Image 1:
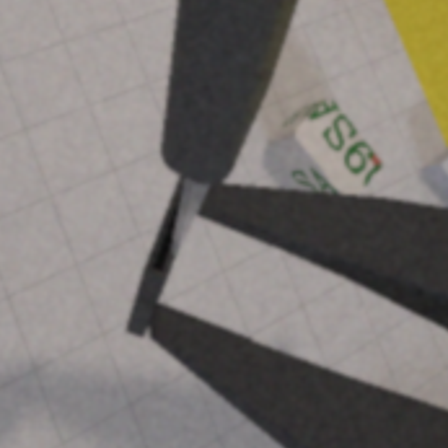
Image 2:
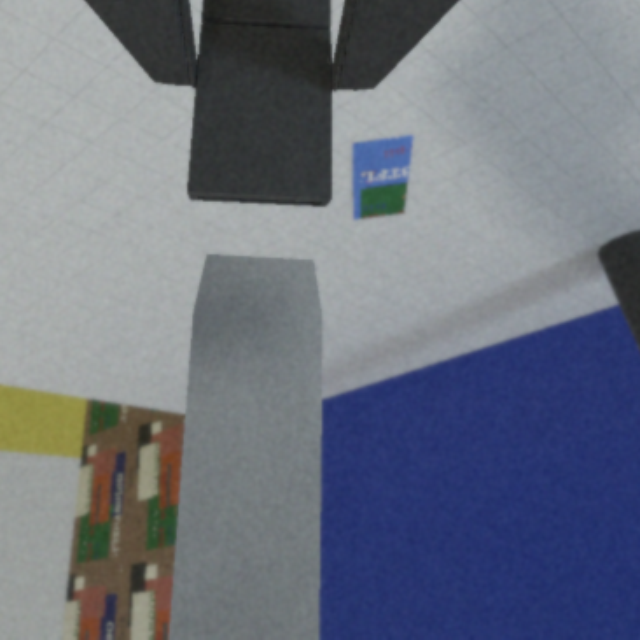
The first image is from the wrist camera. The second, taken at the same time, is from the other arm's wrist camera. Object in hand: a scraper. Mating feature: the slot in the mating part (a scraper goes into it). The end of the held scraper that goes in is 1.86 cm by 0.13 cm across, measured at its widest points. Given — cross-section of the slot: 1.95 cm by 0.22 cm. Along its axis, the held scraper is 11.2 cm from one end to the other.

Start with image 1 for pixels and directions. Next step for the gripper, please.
Swing the scraper's tail end 3° to the right, pivoting on its tip. Twist it 4° anticlockwise, as seen from its tail end. Move the scraper 3.0 mm to the left. Then slide it straight in.
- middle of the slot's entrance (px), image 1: [174, 225]
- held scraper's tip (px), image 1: [192, 219]
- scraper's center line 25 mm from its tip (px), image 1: [203, 173]
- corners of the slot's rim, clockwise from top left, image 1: [185, 181], [194, 184], [162, 272], [151, 268]
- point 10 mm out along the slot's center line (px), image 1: [179, 210]
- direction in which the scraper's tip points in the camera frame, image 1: [-0.11, 0.51, 0.85]
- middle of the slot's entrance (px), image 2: [259, 200]
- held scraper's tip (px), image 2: [260, 257]
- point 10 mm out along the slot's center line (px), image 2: [256, 266]
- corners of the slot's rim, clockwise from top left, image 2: [196, 196], [321, 202], [319, 205], [197, 199]
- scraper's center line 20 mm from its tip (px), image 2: [254, 407]
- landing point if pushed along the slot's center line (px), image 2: [262, 196]
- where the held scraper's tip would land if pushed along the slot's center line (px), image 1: [186, 232]
